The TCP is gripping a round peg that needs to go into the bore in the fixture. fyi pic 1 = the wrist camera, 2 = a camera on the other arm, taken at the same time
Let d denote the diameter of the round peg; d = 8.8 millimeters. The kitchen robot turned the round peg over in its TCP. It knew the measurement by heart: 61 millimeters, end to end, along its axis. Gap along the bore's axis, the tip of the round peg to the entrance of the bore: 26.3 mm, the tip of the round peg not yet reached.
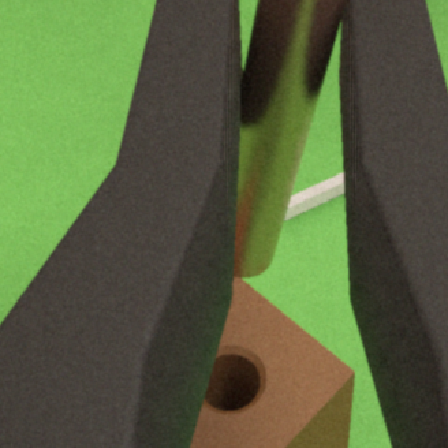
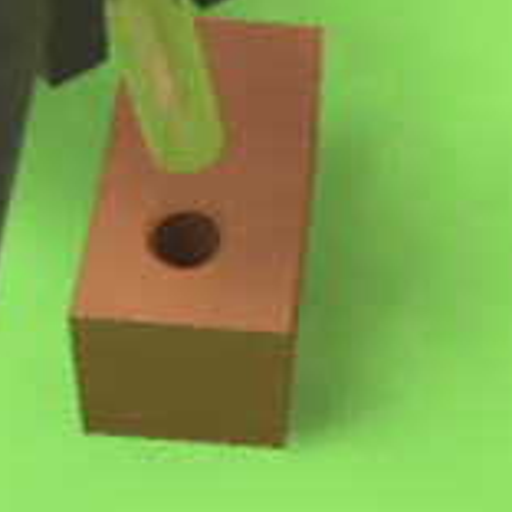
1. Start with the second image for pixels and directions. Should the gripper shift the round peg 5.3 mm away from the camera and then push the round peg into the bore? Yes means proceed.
No. Tilt the round peg's upper end 8.5° right and 4.7° away from the camera, pivoting on its lower end. Then make that move, and slide it straight in.
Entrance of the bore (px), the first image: [229, 378]
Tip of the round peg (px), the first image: [241, 248]
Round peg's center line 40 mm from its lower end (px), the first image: [293, 34]
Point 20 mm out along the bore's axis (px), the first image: [223, 306]
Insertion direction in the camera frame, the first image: [0.00, 0.72, 0.69]
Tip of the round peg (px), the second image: [186, 140]
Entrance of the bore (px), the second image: [185, 235]
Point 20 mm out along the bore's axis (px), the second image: [182, 139]
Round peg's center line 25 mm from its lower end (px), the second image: [146, 12]
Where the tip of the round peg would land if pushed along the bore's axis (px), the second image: [190, 269]
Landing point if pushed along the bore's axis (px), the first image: [247, 349]
